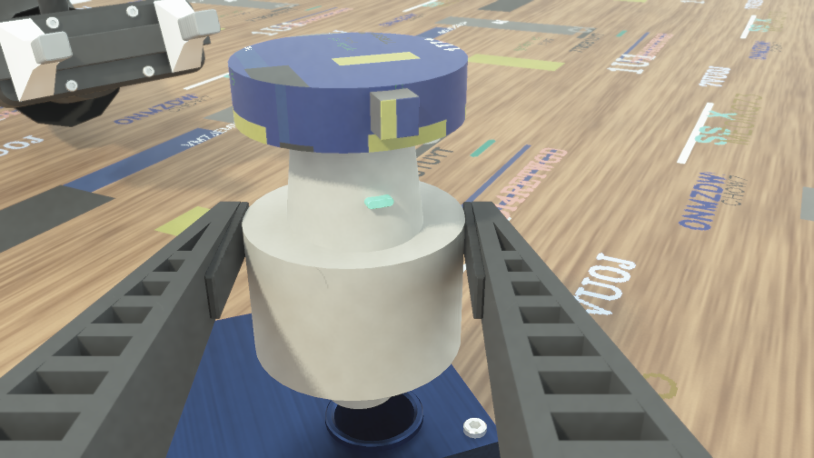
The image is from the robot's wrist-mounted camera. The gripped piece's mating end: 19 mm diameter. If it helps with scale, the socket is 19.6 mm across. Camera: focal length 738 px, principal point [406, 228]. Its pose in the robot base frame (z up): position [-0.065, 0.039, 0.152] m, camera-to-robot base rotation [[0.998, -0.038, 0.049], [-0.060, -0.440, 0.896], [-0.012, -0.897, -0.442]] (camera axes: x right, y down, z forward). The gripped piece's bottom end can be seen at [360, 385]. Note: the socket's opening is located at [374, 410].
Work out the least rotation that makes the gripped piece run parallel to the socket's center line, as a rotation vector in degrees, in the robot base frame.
[0, -1, 0]

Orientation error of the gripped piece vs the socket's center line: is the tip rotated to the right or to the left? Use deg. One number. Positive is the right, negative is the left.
-1

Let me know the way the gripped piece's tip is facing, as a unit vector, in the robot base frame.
[-0.01, 0.00, -1.00]
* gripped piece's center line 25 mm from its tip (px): [357, 296]
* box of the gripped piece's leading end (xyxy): [325, 364, 395, 408]
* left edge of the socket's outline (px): [334, 413]
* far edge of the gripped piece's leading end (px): [359, 364]
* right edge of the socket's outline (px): [414, 408]
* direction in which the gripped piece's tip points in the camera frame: [0.00, 0.90, 0.44]
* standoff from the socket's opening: 7.5 mm
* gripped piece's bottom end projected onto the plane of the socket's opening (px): [361, 410]
